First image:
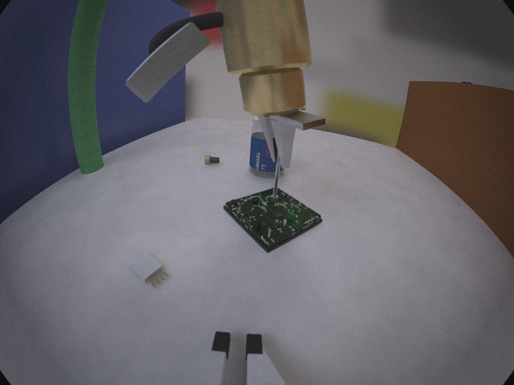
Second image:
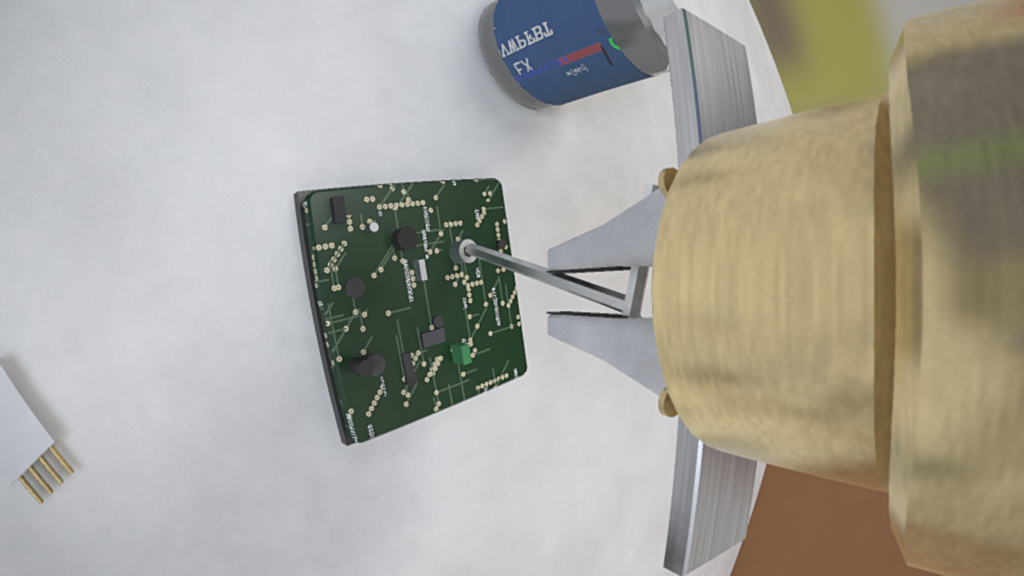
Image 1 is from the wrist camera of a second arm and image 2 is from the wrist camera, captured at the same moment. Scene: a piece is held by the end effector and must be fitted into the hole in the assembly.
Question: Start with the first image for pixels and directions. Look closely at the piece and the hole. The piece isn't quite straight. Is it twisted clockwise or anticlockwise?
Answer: clockwise

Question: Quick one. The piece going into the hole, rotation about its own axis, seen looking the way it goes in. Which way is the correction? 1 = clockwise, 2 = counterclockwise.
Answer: 2

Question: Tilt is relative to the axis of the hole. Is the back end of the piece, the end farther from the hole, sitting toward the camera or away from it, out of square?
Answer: Toward the camera

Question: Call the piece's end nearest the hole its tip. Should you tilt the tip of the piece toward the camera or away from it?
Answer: toward

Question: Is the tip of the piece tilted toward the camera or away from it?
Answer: away
